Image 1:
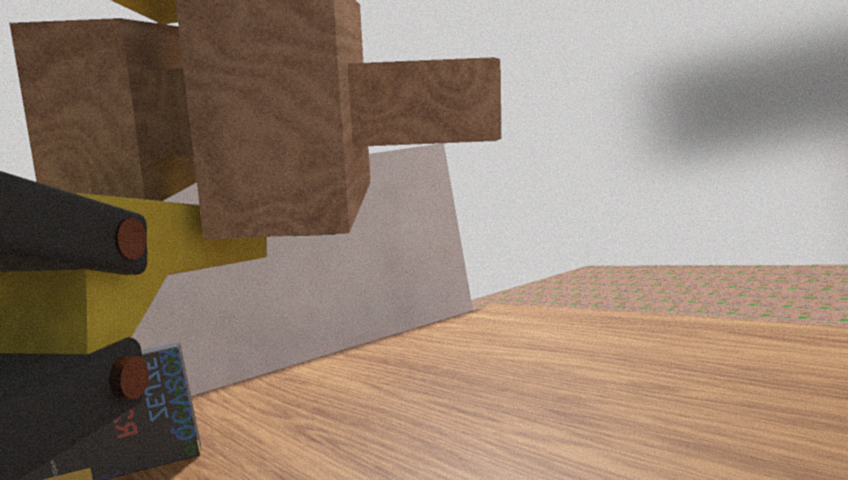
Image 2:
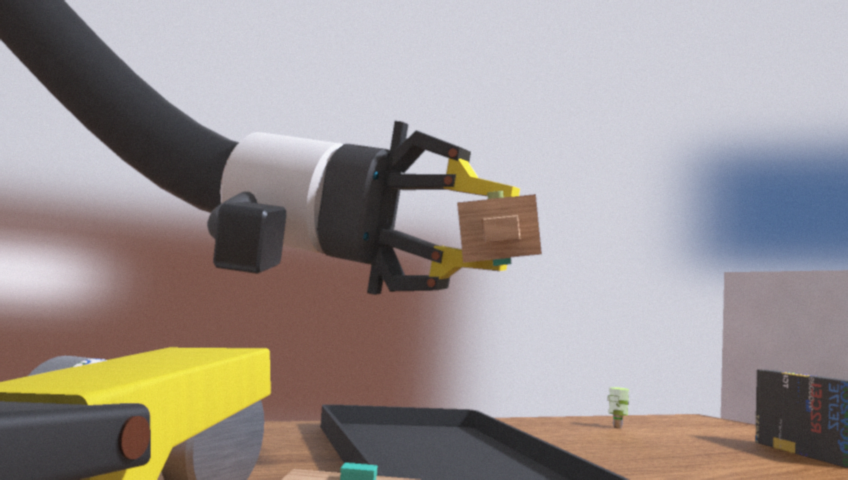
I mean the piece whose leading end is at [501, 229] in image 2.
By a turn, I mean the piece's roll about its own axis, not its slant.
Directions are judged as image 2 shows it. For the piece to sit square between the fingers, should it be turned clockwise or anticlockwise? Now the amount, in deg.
15° clockwise
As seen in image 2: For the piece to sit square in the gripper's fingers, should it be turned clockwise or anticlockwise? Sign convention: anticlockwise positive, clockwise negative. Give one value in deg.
-15
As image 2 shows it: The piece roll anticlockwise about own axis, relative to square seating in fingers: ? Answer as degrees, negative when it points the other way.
15
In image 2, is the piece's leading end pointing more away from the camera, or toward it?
Toward
